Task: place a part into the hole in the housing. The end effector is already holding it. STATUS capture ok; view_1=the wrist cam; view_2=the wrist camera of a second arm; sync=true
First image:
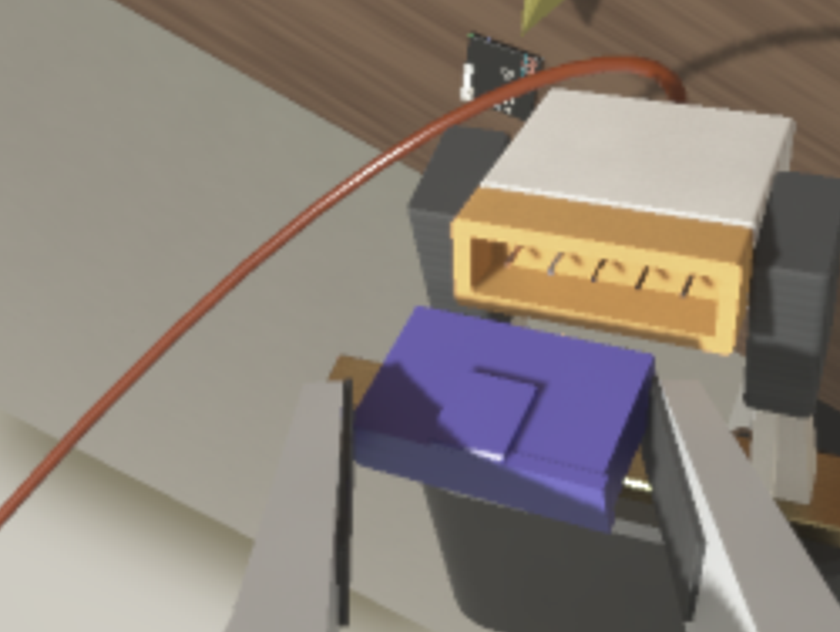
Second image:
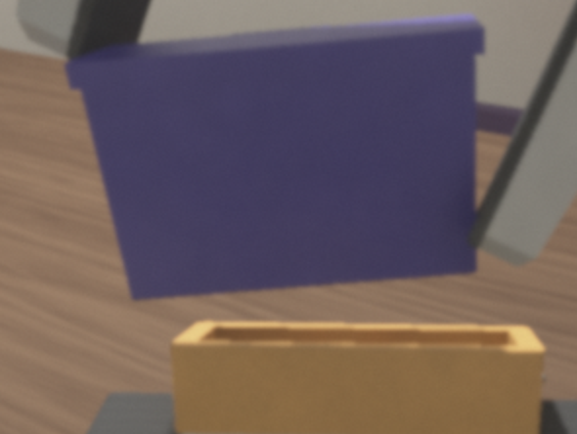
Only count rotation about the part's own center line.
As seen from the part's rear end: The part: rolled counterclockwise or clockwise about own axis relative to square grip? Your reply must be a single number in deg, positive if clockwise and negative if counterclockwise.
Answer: -14
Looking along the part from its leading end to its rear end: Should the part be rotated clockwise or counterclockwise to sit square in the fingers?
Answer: counterclockwise
